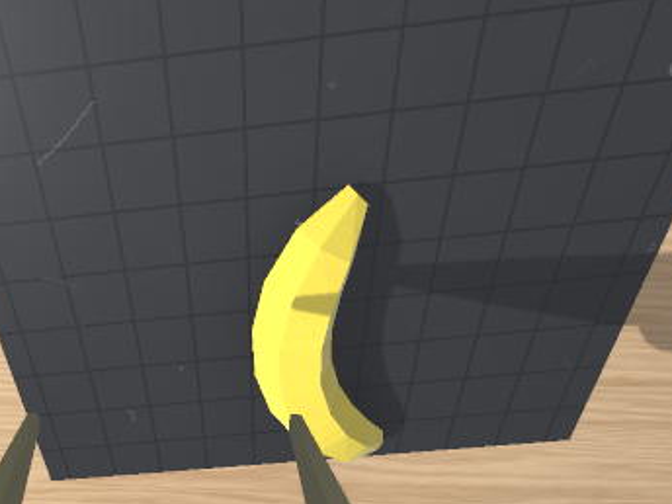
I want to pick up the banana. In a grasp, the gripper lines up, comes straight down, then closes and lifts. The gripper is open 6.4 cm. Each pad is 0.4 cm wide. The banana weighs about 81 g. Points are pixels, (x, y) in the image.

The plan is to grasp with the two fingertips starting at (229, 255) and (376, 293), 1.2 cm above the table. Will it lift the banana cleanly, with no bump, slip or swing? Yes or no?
Yes
